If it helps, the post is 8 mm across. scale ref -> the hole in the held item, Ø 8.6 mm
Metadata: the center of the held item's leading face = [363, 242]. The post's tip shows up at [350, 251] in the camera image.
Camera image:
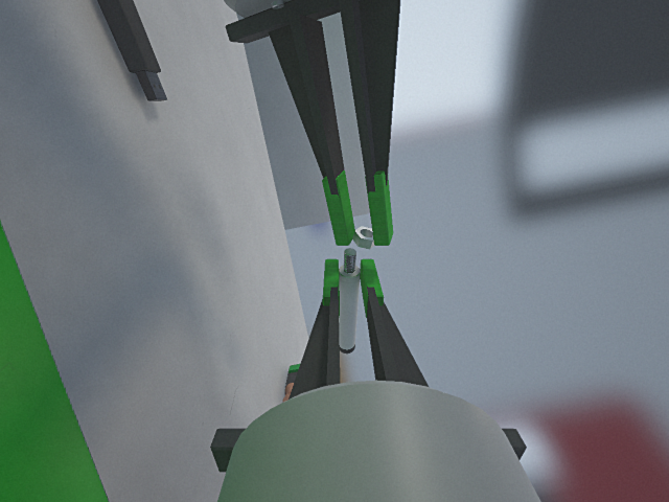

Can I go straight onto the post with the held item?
Not yet. Tilt the held item's rear end 12 degrees to the left, pivoting on its leading end. Move the held item 8.1 mm to the left and 2.3 mm nearer to the camera. Then push it straight on.
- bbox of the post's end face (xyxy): [344, 247, 356, 255]
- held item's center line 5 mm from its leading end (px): [366, 235]
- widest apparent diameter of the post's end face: 12 px
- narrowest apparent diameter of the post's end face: 7 px
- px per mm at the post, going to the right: 1.6
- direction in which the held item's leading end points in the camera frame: [-0.20, 0.76, 0.61]
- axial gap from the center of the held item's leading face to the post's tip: 6.0 mm
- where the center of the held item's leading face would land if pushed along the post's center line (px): [363, 250]
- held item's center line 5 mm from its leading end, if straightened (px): [364, 235]
